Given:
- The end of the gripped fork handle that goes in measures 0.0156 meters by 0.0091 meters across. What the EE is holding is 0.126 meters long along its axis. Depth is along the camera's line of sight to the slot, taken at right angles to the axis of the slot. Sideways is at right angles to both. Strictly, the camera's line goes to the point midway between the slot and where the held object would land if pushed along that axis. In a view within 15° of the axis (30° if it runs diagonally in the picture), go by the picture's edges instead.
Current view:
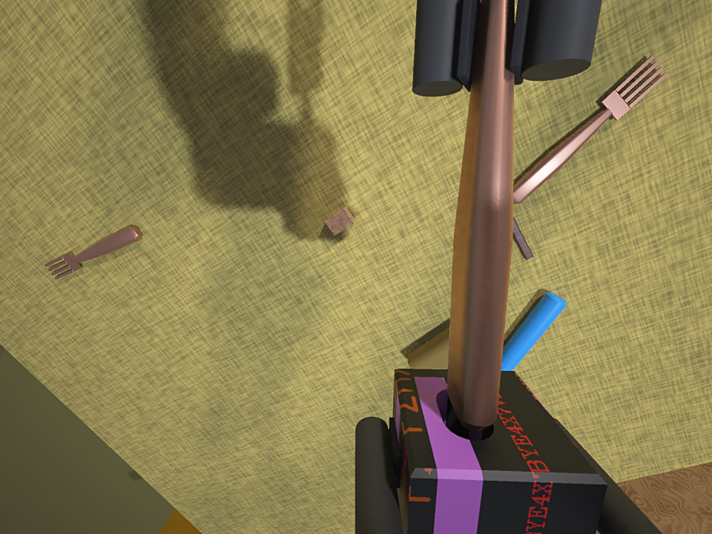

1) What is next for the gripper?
Shift the gripped fork handle 1.5 mm left and 1.4 mm to the far side. Then guide it straight in.
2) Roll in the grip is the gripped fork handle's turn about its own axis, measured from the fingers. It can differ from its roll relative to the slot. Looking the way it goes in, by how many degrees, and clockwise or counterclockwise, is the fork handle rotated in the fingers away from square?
It's rotated 30° counterclockwise away from square.
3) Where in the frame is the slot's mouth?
(463, 411)
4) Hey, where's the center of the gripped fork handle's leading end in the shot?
(469, 416)
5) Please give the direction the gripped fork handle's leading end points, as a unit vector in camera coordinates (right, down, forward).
[0.03, 0.97, 0.24]
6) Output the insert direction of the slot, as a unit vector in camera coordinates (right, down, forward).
[0.00, 0.97, 0.24]
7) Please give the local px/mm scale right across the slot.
4.4
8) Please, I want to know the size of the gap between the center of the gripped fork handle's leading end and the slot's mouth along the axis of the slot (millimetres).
0.2
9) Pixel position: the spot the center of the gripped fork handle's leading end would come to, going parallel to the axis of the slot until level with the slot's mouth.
(469, 417)
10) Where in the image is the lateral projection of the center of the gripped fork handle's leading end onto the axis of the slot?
(463, 410)
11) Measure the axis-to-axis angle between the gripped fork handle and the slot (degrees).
2
